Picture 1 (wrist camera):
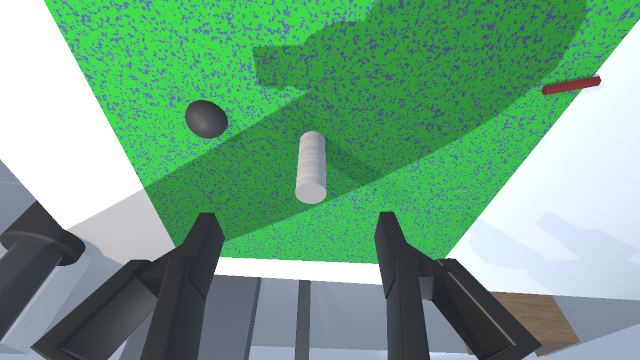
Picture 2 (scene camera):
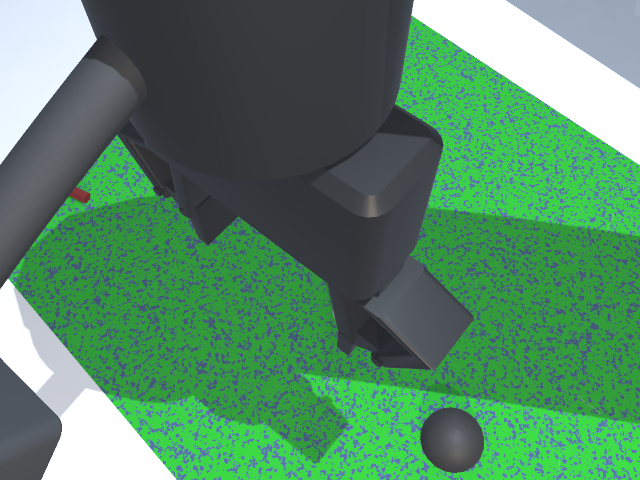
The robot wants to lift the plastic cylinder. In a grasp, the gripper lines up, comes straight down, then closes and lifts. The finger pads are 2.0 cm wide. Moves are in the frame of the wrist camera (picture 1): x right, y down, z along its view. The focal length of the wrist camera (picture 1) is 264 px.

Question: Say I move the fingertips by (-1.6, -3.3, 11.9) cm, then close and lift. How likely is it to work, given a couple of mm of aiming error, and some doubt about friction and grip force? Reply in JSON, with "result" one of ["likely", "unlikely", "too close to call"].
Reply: {"result": "likely"}

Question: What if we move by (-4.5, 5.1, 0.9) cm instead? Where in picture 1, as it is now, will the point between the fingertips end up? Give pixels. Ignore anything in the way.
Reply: (209, 325)

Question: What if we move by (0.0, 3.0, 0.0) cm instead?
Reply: (298, 290)

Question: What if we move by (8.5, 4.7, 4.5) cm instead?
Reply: (439, 288)

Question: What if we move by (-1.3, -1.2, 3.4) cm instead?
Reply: (281, 196)
